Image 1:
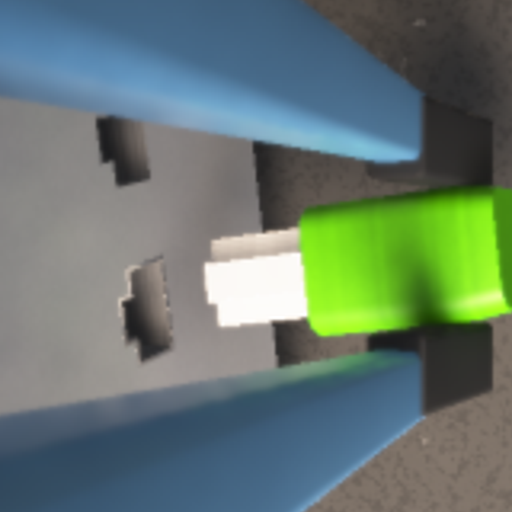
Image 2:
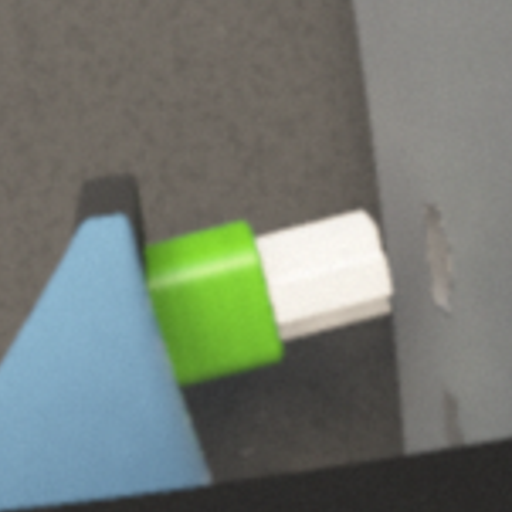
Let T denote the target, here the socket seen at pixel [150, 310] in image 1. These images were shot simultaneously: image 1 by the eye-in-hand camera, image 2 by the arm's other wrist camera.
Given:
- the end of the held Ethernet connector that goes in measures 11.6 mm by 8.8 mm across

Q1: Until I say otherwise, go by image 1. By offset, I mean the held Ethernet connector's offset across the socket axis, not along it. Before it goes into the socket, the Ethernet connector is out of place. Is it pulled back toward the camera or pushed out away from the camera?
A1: Pushed out
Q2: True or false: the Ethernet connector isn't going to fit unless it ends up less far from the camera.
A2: True
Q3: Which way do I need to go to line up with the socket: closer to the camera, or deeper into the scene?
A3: Closer to the camera.
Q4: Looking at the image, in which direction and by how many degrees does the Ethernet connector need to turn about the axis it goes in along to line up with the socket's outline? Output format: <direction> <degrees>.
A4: counterclockwise 12.3
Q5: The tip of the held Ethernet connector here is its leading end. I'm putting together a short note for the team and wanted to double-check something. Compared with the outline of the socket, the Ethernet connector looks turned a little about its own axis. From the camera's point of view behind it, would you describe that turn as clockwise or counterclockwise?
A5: Clockwise
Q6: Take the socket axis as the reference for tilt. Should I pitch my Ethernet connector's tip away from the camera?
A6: No.
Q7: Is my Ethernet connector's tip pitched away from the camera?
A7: Yes.
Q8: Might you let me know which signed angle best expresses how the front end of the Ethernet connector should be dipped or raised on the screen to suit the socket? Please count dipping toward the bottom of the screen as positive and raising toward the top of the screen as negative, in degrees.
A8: -6.3°
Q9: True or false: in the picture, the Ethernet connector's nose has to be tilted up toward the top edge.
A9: True
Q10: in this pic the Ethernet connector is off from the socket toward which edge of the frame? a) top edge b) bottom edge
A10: a
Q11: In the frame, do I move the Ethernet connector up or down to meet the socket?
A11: down
